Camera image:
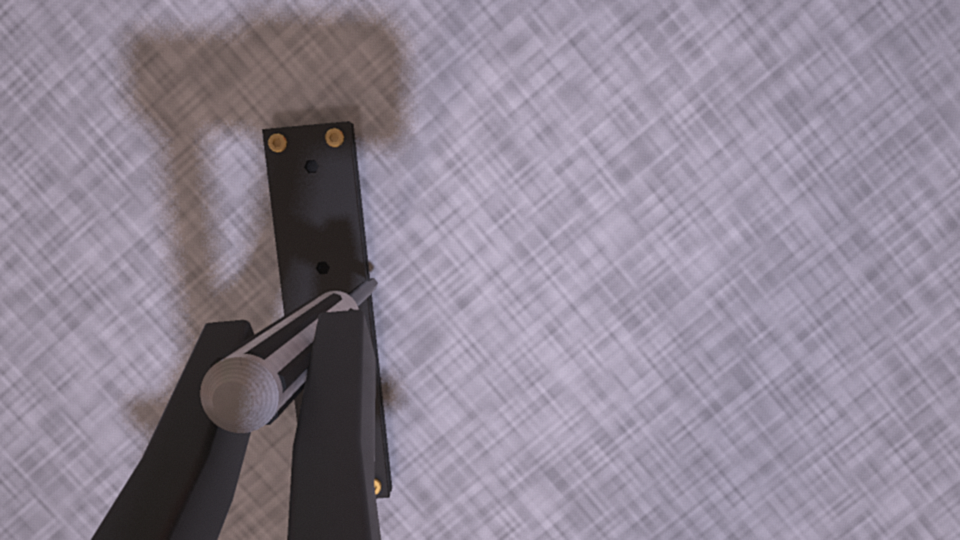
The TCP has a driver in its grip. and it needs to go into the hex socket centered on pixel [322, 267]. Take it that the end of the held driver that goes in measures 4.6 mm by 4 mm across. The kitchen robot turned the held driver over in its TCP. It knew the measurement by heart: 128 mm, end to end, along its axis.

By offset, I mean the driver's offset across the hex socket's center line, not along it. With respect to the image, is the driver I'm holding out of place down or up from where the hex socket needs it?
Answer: down
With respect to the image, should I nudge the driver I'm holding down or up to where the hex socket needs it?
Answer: up
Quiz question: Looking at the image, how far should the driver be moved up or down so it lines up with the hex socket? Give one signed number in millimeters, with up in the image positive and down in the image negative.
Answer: +4 mm
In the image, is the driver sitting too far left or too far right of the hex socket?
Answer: Right
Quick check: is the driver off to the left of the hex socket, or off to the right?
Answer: It's off to the right.
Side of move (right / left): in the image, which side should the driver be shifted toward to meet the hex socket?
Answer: Left
